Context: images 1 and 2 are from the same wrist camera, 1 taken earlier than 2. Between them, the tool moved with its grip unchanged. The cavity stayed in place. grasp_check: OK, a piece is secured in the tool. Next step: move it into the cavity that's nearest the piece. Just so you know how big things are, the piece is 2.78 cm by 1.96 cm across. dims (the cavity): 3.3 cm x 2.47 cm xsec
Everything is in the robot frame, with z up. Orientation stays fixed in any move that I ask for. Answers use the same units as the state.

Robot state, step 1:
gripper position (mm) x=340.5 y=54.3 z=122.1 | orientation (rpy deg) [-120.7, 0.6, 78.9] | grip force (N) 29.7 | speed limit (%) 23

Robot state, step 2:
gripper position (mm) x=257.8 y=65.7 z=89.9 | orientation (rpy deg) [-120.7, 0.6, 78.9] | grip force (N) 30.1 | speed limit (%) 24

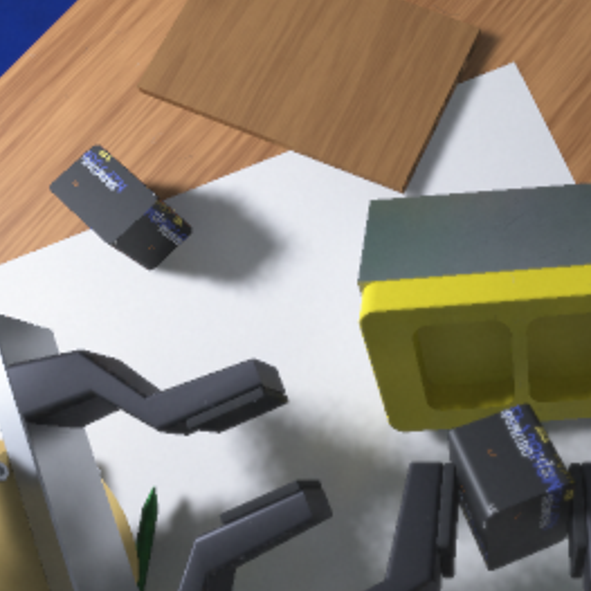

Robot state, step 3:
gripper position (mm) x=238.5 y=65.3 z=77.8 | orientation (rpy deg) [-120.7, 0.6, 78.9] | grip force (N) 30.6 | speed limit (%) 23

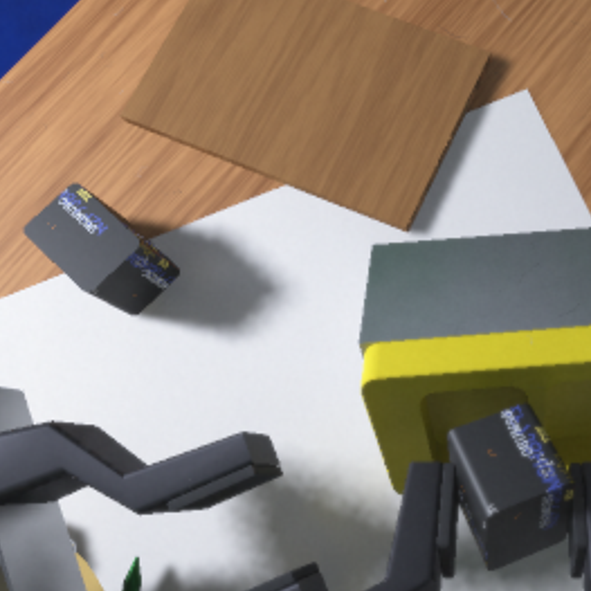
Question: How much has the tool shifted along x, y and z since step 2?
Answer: x=-19.3 y=-0.4 z=-12.1
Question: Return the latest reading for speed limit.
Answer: 23%
